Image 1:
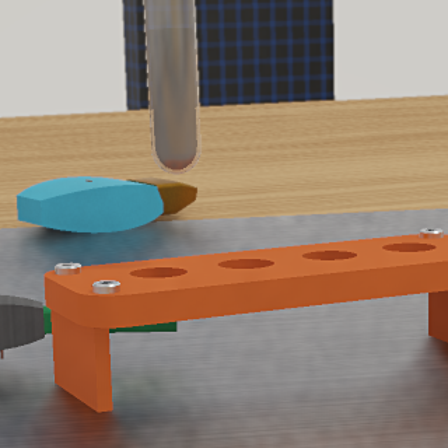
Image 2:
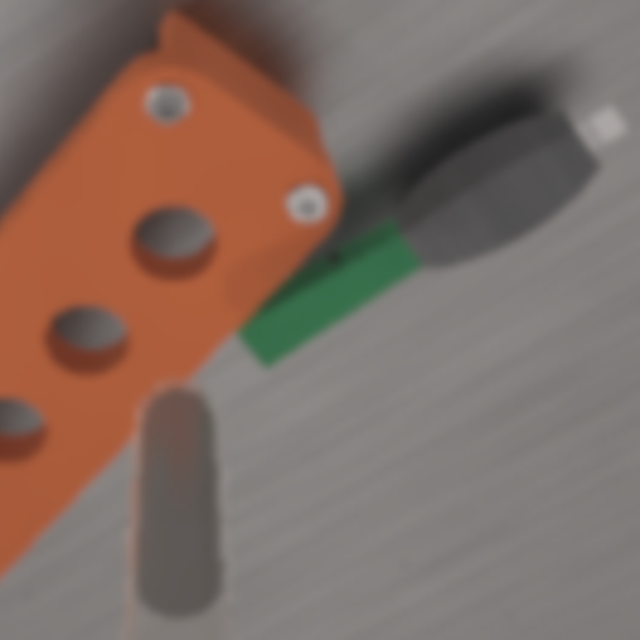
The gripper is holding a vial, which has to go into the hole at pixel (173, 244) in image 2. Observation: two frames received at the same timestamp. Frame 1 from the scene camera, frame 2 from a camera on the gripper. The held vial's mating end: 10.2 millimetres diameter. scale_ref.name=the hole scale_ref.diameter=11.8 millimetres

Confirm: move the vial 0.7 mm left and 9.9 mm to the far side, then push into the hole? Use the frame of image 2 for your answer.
No. That move goes the wrong way. Move the vial 0.7 mm left and 9.9 mm to the near side. Then slide it straight in.
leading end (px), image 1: [177, 173]
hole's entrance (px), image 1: [158, 272]
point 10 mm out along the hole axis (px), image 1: [156, 223]
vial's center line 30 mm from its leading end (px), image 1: [170, 24]
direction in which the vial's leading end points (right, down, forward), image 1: [0.03, 0.97, 0.26]
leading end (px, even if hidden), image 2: [178, 397]
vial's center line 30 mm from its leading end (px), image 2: [178, 592]
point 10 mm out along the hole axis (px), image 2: [173, 286]
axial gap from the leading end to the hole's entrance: 18.9 mm
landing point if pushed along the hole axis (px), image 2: [178, 307]
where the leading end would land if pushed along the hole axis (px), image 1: [180, 264]
